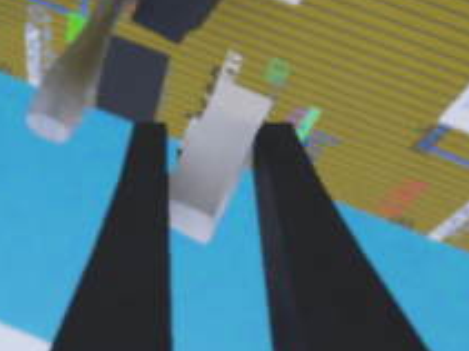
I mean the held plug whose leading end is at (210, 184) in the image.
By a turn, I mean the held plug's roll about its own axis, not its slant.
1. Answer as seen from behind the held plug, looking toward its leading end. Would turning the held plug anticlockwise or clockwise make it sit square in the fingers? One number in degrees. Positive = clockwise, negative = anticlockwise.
-27.3
